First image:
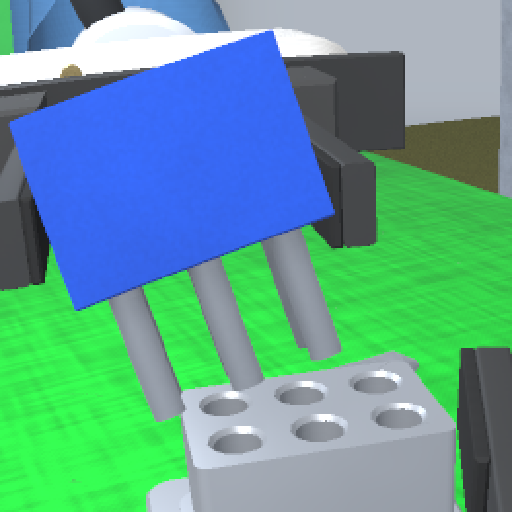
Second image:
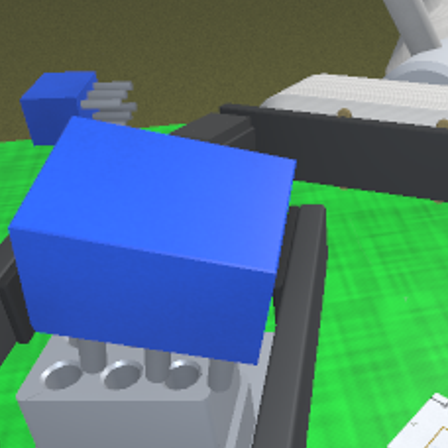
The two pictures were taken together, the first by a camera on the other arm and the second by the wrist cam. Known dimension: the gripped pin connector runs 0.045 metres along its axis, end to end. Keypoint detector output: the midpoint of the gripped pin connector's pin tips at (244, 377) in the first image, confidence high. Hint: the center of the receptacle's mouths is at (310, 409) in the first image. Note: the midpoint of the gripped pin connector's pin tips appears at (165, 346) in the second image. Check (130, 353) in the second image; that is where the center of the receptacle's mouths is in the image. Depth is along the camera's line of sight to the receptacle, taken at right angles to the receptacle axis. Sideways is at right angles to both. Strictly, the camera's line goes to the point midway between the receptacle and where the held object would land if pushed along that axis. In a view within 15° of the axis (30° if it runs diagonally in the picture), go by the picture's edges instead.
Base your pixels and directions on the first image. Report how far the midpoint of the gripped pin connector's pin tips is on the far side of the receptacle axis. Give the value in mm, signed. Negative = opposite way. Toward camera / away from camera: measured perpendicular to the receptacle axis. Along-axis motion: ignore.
+1.8
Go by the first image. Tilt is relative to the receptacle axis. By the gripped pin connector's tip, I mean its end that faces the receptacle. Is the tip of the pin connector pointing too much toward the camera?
Yes
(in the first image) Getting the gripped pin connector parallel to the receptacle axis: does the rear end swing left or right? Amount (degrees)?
Right, 16°
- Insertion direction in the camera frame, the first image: [0.01, 0.91, 0.41]
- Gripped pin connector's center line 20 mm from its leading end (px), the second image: (166, 287)
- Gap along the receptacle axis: 5.2 mm
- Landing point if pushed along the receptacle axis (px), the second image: (169, 365)
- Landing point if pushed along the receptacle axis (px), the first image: (247, 408)
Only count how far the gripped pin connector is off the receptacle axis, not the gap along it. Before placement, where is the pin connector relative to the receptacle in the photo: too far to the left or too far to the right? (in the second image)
It's too far to the right.
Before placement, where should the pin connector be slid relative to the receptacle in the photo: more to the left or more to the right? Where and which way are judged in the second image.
It should be slid more to the left.
